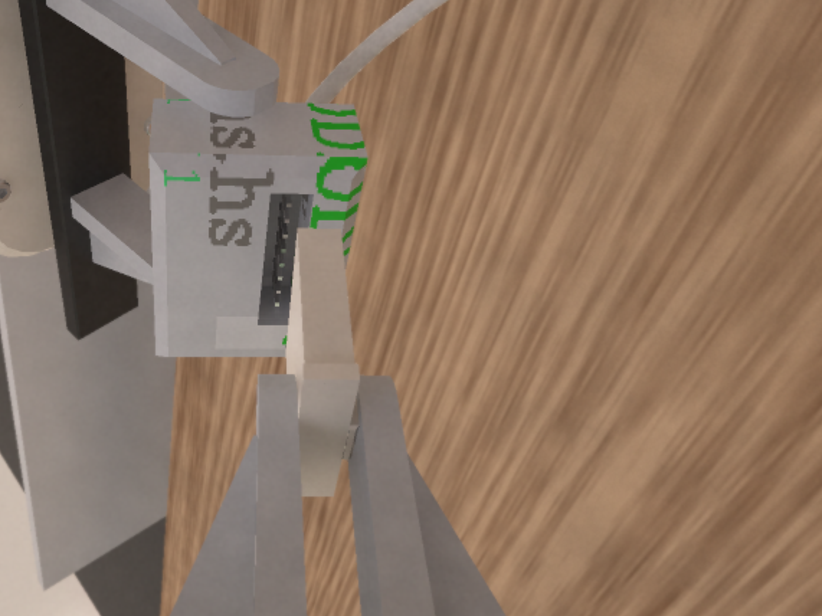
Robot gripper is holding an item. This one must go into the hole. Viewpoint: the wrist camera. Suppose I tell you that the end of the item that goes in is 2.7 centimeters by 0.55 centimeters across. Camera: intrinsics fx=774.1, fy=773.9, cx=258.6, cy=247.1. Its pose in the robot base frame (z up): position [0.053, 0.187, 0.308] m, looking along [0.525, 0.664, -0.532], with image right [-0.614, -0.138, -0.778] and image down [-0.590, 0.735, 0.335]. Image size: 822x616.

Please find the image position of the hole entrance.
(283, 264)
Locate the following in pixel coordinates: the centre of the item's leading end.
(310, 294)
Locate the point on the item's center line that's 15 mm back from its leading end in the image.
(316, 387)
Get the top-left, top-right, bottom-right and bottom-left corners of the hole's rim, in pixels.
(270, 193), (313, 194), (294, 325), (257, 325)
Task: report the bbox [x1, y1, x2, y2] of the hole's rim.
[257, 193, 313, 325]
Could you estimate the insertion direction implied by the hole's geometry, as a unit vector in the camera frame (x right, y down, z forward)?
[-0.06, -0.68, 0.74]
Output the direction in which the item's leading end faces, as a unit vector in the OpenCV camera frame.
[0.00, -0.74, 0.67]
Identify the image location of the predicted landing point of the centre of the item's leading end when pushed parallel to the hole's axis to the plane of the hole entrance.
(303, 242)
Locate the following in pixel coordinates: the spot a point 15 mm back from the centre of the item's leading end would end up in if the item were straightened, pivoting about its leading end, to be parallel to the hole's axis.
(323, 380)
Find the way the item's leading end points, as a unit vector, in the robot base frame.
[0.79, -0.10, -0.60]
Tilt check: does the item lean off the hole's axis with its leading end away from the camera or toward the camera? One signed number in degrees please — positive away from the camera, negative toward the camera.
-5
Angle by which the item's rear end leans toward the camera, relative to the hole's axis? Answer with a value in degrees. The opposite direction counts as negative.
-5
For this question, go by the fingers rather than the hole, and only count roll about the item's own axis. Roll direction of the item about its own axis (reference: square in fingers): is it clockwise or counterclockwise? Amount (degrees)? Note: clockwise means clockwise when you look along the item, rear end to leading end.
0°
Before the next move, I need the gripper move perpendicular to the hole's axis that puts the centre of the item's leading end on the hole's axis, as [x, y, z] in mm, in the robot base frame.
[1.3, 4.8, 1.8]
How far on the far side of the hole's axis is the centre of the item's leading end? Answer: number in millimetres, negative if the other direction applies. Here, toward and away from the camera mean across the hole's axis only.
-4.1
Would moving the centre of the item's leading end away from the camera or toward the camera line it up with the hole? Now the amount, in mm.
4.1 mm away
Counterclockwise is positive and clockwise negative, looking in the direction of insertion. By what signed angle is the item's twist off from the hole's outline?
+2°
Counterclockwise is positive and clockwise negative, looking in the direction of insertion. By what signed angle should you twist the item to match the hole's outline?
-2°
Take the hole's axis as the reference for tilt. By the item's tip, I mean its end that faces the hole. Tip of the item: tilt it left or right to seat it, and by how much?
Left by 4°
